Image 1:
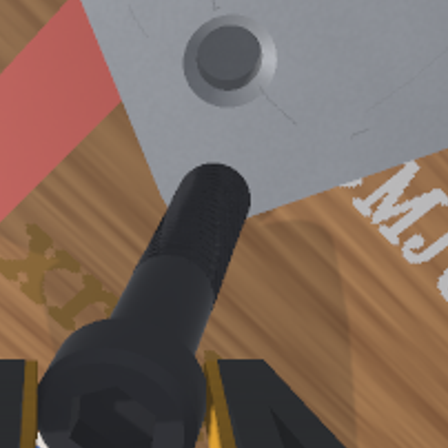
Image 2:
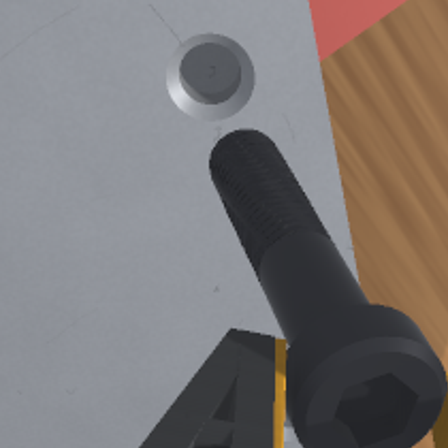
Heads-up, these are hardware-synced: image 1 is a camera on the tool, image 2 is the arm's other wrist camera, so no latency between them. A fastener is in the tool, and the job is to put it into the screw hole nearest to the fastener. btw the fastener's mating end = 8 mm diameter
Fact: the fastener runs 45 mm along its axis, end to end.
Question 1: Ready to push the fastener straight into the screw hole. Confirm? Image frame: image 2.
Not yet. Tilt the fastener's back end 9° to the left and 3° toward the viewer, pivoting on its tip. Shift the fastener 2.9 mm to the left and 2.9 mm away from the viewer. Then push it straight in.
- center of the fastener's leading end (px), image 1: [214, 196]
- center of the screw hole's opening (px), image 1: [229, 62]
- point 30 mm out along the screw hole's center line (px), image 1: [234, 139]
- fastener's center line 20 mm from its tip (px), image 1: [178, 277]
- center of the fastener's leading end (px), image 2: [243, 161]
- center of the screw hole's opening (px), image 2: [210, 78]
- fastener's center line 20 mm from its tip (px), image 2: [289, 249]
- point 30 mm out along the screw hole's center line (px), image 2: [217, 161]
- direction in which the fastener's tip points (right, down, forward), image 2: [-0.27, -0.58, 0.77]
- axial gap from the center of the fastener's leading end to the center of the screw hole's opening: 37.9 mm
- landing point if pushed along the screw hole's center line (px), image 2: [229, 55]
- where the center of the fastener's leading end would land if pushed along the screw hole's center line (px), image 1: [213, 88]
